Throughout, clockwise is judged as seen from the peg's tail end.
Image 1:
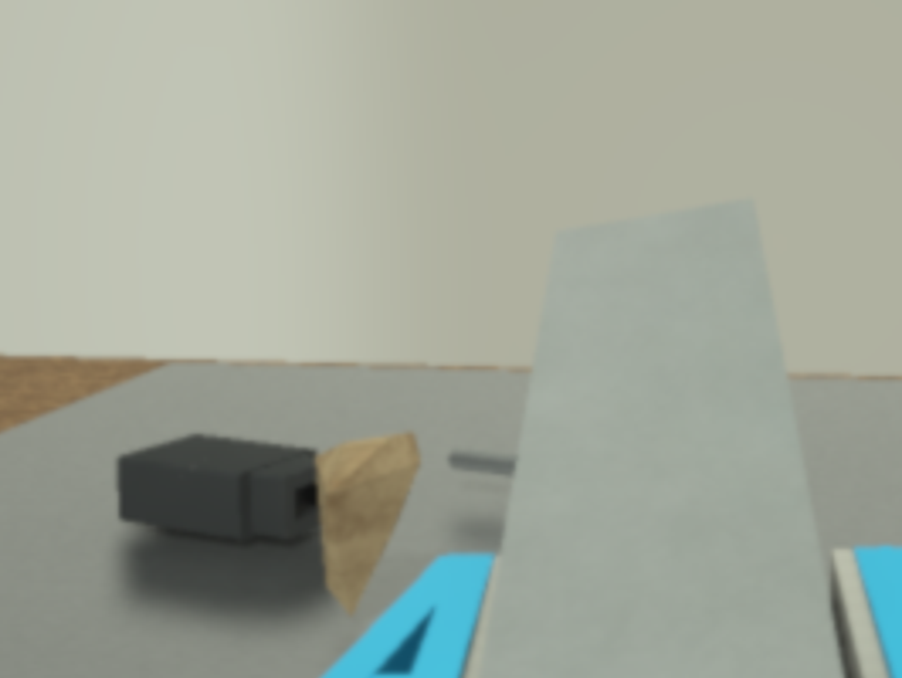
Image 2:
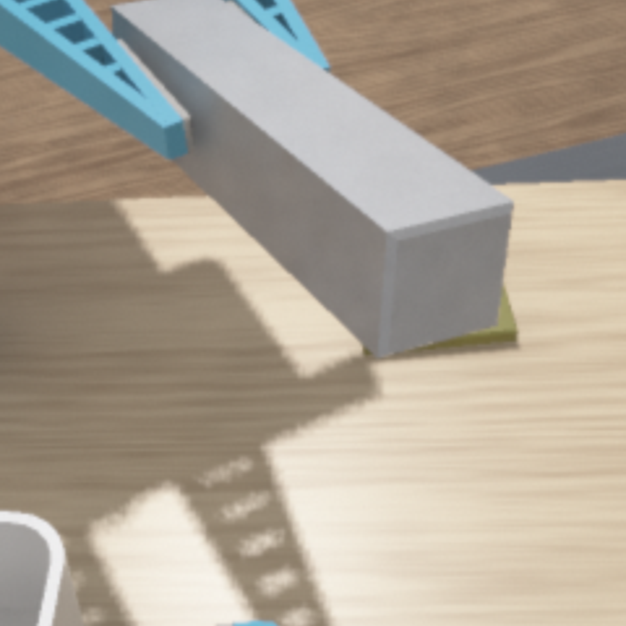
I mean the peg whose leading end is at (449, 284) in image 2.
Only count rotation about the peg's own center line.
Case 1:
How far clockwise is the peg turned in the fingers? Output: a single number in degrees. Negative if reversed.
-10
